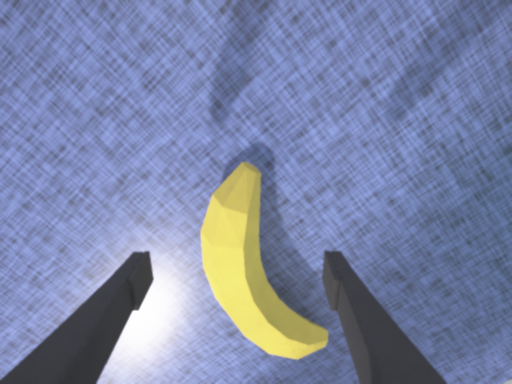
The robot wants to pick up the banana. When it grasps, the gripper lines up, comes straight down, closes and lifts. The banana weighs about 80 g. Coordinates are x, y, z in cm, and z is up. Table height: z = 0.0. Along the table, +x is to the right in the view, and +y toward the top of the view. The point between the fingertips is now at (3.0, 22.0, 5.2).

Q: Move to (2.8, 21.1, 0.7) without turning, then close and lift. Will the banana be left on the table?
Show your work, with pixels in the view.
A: Open fingertips: (174, 232) and (303, 232)
Their height above the table: 0.7 cm
Way in: clear.
The fingers overlap it by 2.2 cm from their tips.
Width at the pads: 3.2 cm
Once gripped, the pads press on it head-on.
Weight: about 80 g
Center of mass: (253, 284), 3.6 cm horizontally from the middle of where it's gripped
The pads can hold that.
Answer: No.
